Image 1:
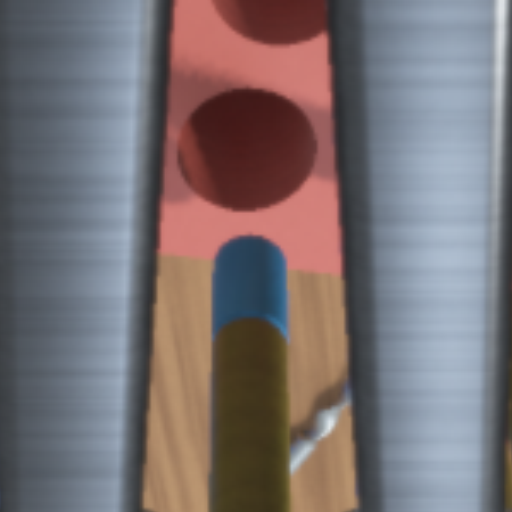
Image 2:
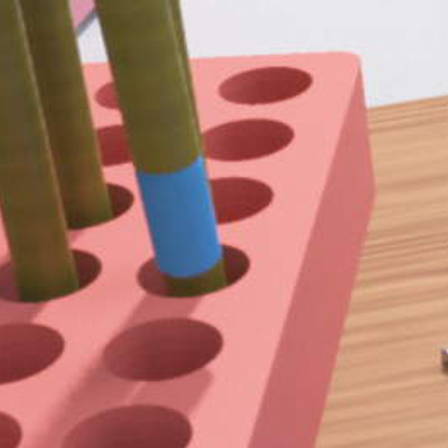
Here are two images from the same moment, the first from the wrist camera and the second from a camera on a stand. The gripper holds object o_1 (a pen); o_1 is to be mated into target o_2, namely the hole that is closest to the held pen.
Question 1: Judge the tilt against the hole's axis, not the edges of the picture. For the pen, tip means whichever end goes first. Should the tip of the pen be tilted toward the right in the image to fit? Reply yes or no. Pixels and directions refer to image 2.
no

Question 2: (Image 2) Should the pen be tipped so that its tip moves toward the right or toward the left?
Its tip should move toward the left.

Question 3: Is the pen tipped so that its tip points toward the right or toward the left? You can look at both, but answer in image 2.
Its tip points toward the right.

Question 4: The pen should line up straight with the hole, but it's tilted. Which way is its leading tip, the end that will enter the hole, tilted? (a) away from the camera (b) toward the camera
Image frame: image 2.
a

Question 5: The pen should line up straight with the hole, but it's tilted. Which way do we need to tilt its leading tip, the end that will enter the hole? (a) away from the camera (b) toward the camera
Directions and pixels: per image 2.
b

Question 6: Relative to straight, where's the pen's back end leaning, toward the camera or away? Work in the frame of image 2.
It's leaning toward the camera.

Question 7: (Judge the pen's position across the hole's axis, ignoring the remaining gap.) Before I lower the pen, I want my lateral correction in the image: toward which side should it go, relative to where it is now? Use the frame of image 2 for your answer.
The left.

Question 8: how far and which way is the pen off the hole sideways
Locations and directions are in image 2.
5 mm right

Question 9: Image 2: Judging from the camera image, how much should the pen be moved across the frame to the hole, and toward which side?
5 mm toward the left
